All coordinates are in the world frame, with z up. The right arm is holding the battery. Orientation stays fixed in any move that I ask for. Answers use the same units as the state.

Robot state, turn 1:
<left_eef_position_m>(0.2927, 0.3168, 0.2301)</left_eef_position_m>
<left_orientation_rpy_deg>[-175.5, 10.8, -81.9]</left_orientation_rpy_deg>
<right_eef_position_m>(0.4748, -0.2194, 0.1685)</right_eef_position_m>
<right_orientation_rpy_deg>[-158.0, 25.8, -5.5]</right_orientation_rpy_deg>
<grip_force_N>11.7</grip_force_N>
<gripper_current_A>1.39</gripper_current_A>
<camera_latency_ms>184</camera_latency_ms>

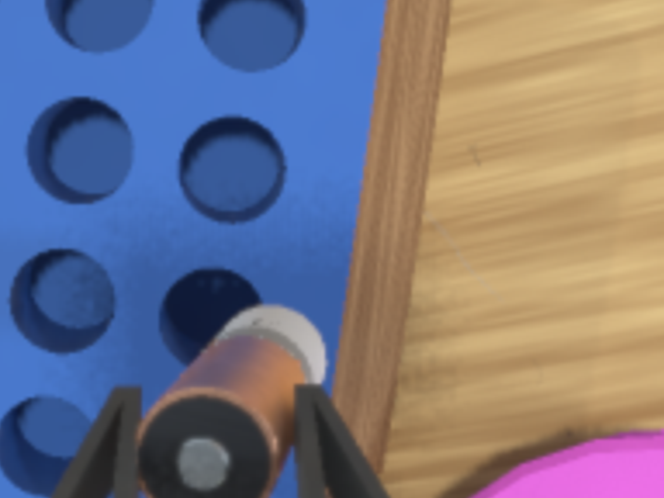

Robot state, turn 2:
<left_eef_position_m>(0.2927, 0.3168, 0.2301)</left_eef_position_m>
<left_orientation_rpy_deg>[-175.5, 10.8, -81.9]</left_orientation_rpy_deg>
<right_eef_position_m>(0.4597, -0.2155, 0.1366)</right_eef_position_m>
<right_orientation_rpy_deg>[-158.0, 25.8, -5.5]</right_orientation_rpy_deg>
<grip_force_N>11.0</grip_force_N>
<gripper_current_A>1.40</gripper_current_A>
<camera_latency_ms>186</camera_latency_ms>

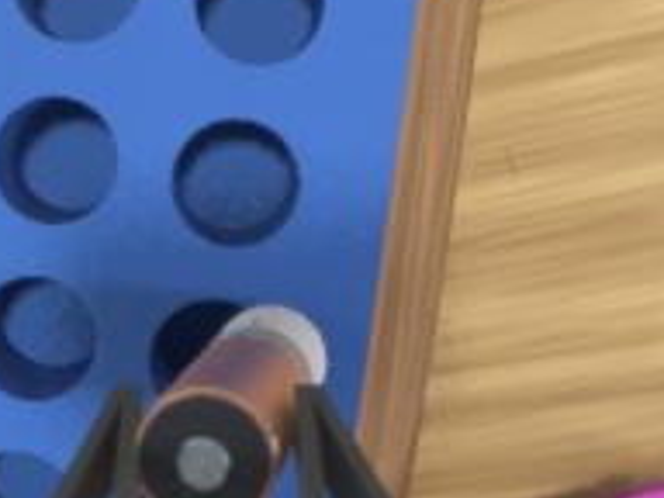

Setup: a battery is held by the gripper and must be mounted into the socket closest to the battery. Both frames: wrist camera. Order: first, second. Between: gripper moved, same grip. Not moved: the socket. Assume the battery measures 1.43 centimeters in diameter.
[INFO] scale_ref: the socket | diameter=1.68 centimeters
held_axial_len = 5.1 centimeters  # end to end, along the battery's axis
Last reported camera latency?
186 ms
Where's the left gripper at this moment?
(0.2927, 0.3168, 0.2301)
